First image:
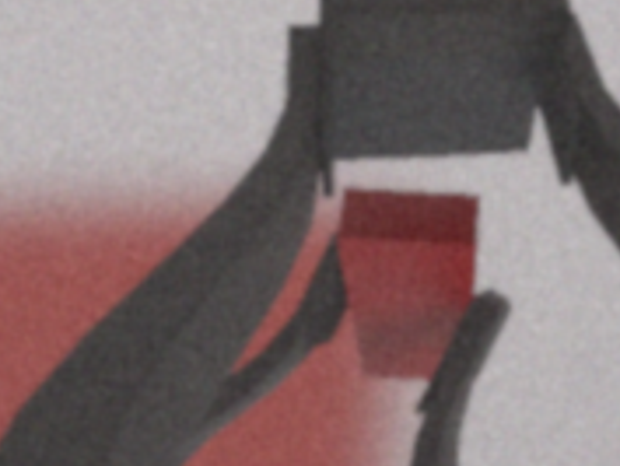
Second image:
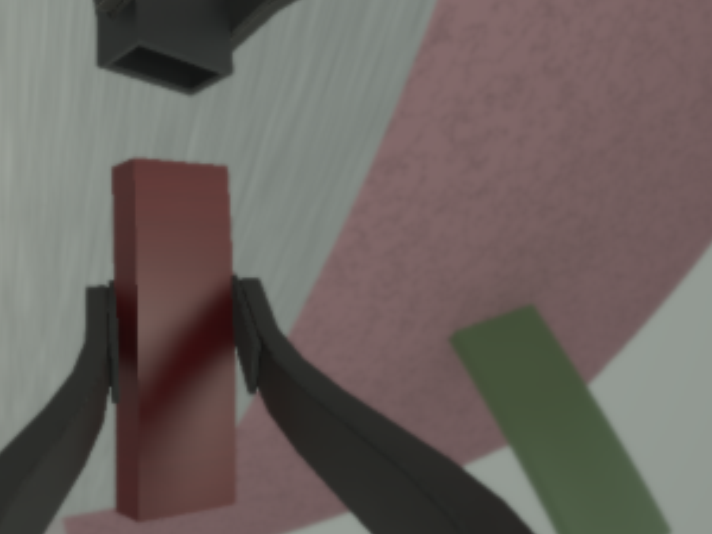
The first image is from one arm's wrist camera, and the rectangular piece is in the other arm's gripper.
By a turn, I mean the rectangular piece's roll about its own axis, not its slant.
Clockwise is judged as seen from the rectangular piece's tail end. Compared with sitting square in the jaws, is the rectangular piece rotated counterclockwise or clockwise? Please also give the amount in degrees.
26.8° clockwise
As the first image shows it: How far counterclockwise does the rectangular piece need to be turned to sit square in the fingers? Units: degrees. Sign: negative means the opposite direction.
-26.8
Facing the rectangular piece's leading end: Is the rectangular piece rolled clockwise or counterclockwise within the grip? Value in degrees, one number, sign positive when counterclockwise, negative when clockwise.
26.8
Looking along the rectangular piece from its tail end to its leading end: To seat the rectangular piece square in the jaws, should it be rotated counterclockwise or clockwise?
counterclockwise
